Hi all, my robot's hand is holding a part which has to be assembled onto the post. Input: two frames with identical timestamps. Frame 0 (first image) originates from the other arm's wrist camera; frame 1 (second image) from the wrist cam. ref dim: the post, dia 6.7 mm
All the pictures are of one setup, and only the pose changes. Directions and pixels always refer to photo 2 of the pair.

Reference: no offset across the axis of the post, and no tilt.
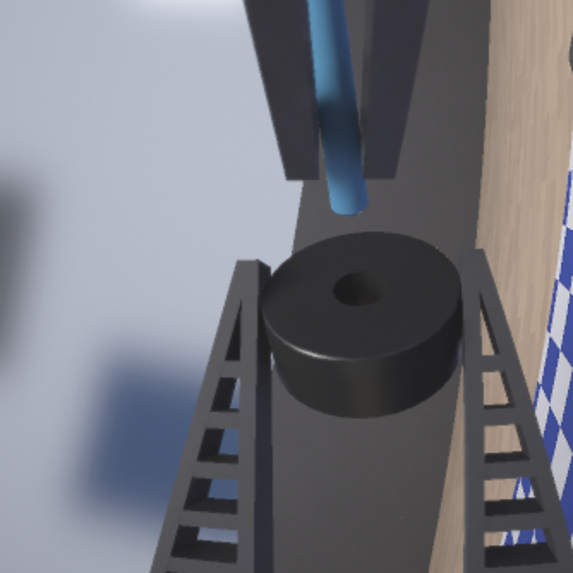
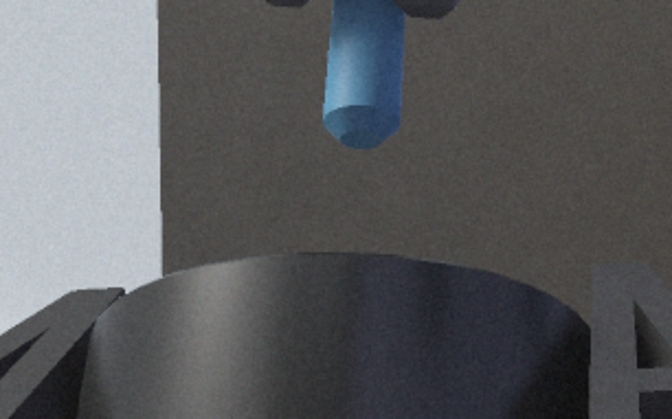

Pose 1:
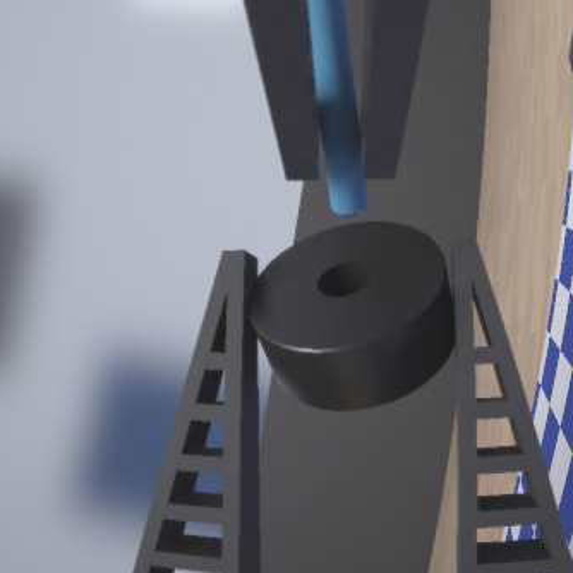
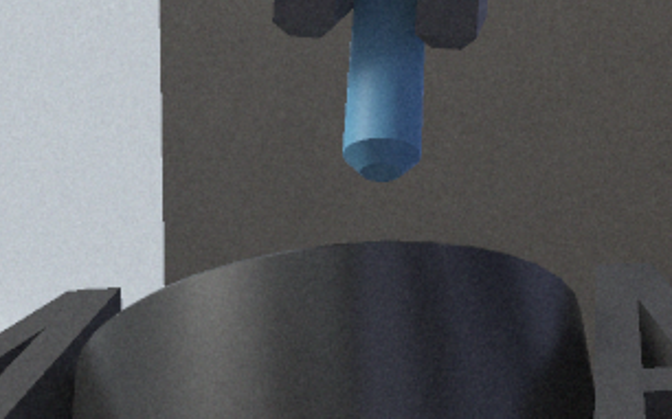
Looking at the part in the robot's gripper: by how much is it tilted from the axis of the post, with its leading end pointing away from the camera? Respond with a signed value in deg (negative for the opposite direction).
+1.8
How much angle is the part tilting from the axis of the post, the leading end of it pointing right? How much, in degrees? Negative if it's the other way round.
-7.5

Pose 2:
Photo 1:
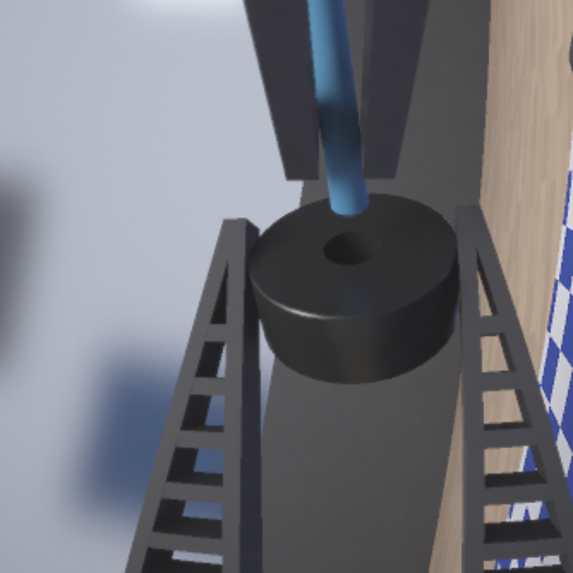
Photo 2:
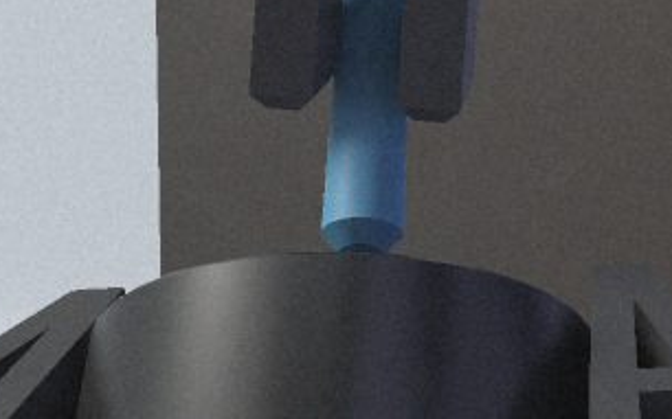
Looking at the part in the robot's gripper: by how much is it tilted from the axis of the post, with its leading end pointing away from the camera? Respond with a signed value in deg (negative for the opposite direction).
0.0
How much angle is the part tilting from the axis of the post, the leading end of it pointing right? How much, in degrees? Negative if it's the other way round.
0.0
